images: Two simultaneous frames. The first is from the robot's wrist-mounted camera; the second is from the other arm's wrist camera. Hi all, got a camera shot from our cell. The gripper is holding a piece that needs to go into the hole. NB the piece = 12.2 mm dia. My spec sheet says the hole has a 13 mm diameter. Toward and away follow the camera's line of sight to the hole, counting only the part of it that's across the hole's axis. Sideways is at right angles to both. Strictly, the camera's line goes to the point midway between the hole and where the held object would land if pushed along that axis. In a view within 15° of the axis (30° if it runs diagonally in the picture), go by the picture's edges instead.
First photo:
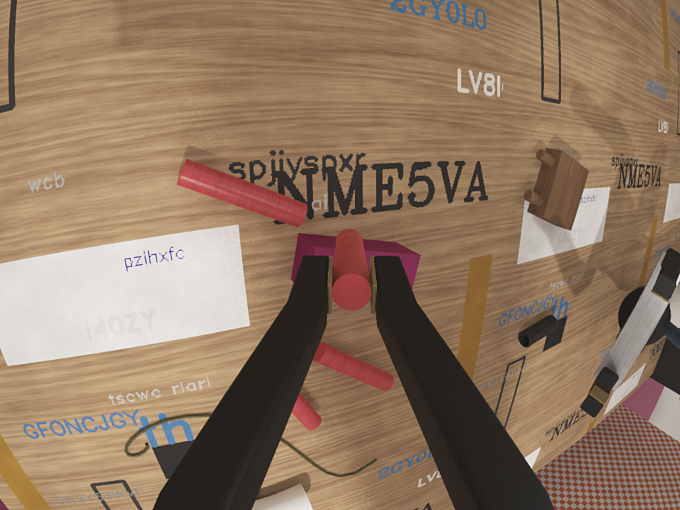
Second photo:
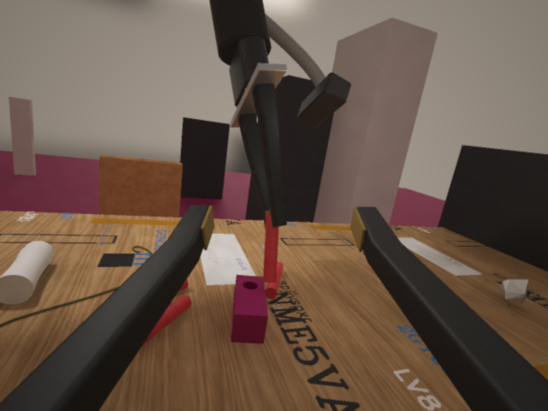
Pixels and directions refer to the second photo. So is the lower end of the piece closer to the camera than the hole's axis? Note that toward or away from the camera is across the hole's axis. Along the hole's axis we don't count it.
no
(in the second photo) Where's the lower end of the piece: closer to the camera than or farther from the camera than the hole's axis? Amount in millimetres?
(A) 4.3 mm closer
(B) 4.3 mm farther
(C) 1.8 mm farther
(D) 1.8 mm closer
B
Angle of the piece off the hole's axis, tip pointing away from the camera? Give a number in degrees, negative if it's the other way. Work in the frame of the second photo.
-24
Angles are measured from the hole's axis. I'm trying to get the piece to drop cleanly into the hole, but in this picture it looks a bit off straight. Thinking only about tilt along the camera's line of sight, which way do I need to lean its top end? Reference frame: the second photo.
Toward the camera
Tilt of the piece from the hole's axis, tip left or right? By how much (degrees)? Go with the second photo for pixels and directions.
6° right
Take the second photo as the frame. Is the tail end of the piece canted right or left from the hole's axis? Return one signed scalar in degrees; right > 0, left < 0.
-6
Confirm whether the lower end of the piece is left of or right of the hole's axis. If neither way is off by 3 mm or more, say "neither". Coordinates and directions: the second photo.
right
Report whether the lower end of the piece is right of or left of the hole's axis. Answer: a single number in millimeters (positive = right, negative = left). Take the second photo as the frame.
16.3
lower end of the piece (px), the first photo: [349, 241]
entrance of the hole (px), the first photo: [343, 274]
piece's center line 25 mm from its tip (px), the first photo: [350, 258]
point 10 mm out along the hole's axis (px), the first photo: [352, 281]
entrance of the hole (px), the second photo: [250, 285]
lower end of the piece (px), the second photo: [269, 282]
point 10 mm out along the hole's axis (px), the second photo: [251, 274]
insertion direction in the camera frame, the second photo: [-0.14, 0.96, 0.25]
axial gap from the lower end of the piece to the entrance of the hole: 3.2 mm
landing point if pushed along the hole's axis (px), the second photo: [269, 285]
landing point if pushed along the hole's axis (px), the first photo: [346, 239]
